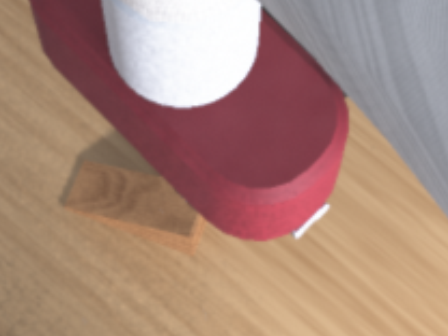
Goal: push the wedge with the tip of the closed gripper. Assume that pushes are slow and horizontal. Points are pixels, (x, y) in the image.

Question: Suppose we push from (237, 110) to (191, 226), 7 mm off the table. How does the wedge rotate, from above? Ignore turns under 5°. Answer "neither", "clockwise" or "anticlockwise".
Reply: clockwise
